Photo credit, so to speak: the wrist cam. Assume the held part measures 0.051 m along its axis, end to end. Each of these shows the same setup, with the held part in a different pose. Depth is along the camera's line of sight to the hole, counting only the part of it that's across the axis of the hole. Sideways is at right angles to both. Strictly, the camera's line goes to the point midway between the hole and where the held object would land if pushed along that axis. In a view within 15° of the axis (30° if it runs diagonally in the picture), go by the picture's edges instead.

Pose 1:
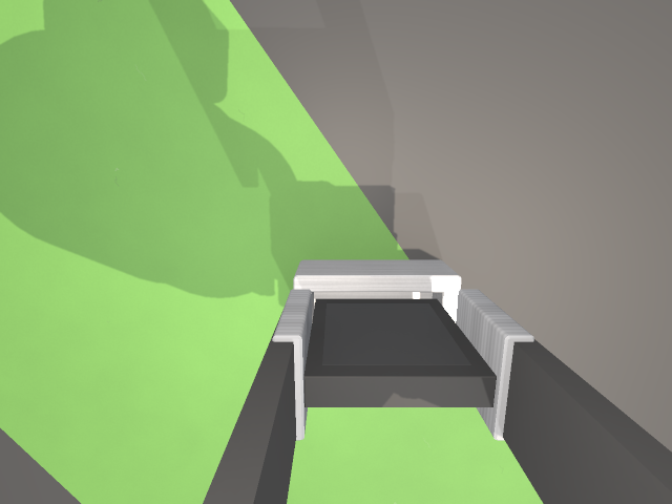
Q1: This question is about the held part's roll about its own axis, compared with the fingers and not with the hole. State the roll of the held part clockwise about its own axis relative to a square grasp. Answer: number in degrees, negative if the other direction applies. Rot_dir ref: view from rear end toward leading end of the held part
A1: 0
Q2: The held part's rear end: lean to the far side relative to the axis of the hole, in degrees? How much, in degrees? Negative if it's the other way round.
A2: 0
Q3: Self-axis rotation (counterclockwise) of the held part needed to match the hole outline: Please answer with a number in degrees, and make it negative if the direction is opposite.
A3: 0
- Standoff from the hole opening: 0.2 mm

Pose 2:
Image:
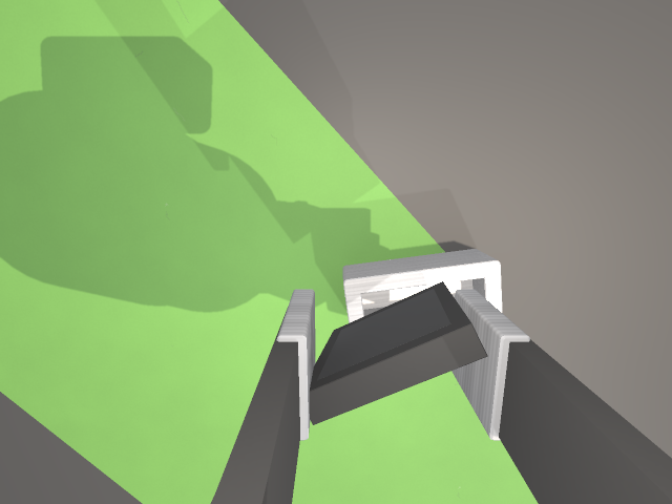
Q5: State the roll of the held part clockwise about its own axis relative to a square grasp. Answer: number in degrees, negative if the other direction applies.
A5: -27
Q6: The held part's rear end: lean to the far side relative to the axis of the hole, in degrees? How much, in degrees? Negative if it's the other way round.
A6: -10
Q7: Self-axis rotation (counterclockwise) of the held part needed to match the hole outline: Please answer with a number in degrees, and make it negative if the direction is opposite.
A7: -20
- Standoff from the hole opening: 9.7 mm

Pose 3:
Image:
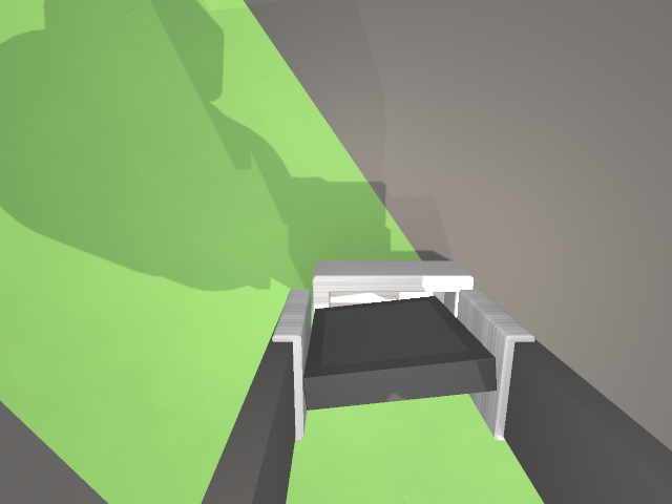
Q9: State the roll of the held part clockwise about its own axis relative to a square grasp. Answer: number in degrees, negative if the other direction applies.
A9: -6
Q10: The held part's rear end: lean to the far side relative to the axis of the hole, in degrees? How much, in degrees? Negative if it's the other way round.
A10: -4
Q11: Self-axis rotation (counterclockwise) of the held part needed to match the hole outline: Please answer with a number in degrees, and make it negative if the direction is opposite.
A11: -6
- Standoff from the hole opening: 5.7 mm

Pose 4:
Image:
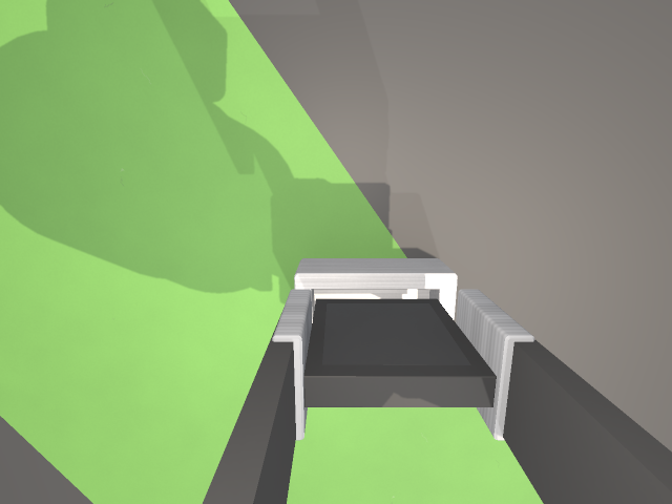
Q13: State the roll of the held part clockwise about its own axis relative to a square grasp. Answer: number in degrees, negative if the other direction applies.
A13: 0
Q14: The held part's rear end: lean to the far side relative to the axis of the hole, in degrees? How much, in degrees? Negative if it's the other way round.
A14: 0
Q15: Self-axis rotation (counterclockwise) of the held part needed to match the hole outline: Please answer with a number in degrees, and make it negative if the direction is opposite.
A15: 0
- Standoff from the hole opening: 4.0 mm

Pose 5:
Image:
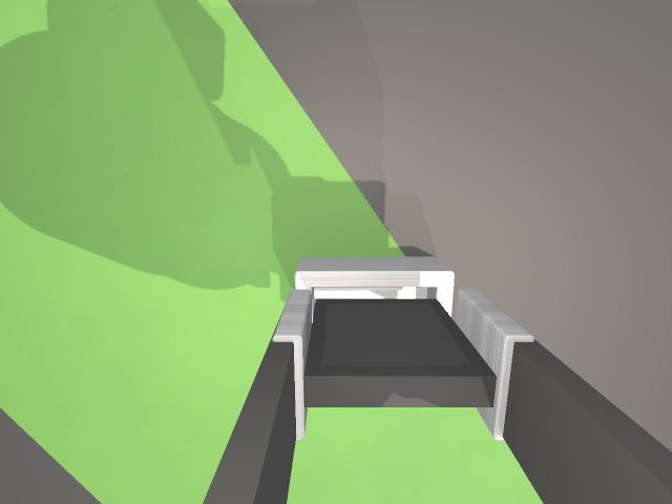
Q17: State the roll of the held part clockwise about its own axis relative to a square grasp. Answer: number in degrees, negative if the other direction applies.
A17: 0
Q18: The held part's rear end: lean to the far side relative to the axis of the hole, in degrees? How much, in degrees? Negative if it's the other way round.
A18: 0
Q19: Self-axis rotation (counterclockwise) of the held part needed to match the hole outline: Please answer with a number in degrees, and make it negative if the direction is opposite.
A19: 0
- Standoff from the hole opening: 7.0 mm

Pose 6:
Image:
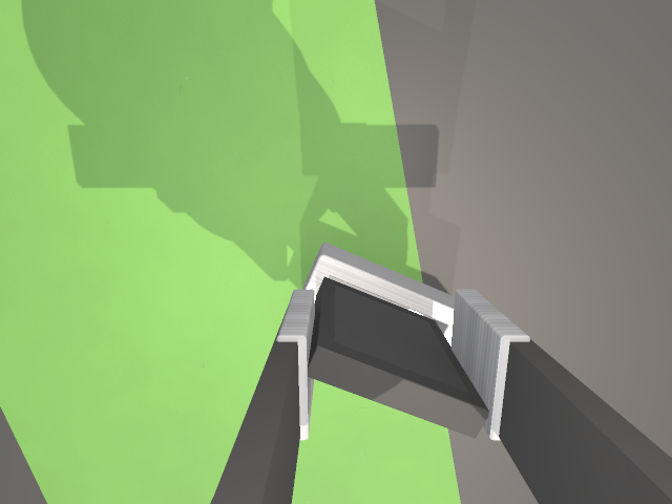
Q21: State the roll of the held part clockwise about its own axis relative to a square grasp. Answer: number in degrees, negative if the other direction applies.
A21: 23
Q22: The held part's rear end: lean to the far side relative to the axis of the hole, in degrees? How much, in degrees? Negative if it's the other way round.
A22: 1
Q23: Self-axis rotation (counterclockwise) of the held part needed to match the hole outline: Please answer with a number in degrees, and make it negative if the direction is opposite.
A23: -1
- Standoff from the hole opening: 0.3 mm

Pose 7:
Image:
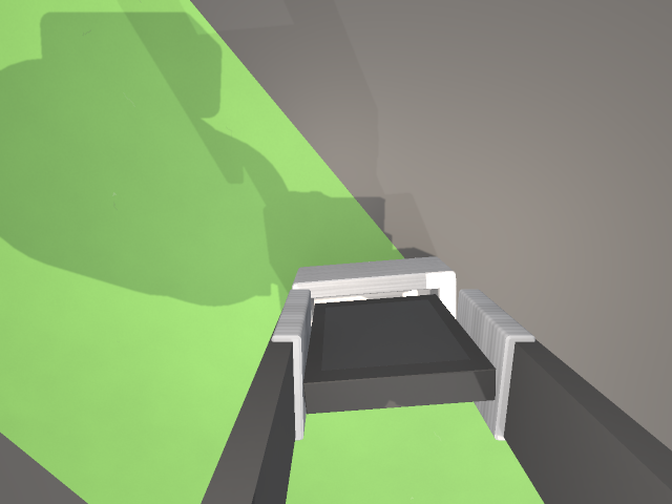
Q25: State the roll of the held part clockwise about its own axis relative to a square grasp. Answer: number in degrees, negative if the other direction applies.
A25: -5
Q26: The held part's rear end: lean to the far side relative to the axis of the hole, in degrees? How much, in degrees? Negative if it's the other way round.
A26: 0
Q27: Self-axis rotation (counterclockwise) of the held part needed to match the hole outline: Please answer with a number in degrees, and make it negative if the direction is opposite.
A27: 0
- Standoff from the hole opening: 2.9 mm

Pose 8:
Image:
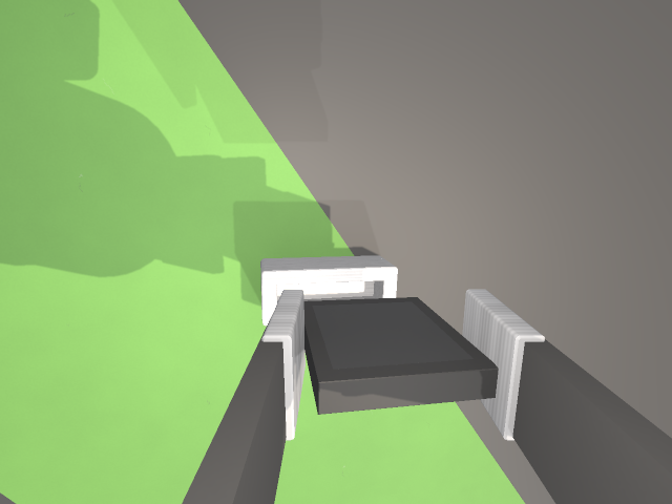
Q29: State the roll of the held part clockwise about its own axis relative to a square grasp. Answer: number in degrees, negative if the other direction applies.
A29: 2
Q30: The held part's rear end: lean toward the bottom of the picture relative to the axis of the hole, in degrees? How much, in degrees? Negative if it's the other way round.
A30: 0
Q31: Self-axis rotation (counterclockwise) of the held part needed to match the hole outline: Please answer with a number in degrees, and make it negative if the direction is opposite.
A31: 0
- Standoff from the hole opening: 28.9 mm
